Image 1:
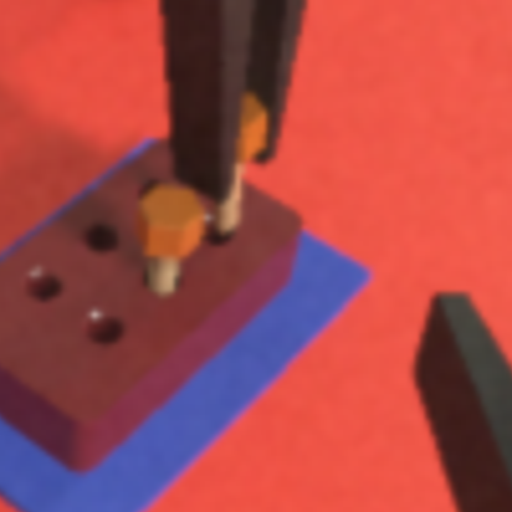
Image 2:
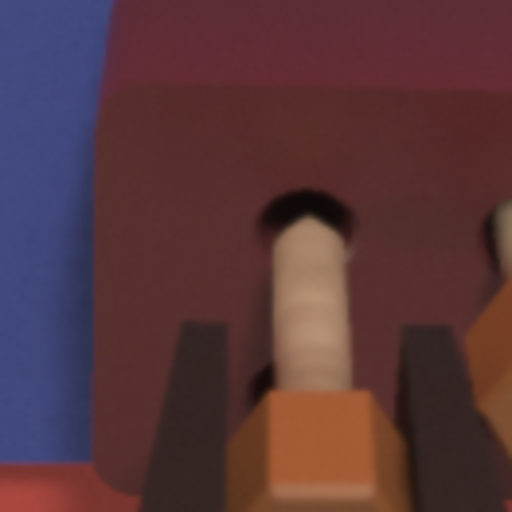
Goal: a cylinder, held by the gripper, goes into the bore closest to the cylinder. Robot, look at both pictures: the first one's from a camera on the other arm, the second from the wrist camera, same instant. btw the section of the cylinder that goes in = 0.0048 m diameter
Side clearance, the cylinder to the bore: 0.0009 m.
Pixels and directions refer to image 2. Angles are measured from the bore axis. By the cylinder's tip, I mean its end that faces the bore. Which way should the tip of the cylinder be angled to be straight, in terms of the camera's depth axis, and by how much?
Away from the camera, 4°

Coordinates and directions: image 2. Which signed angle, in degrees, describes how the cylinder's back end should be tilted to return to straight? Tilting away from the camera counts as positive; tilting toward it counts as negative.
-4°

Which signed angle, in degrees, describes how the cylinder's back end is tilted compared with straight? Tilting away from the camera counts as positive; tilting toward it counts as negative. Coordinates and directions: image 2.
+4°

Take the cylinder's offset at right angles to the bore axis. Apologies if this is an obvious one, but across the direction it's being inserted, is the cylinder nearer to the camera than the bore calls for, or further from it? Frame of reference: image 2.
nearer
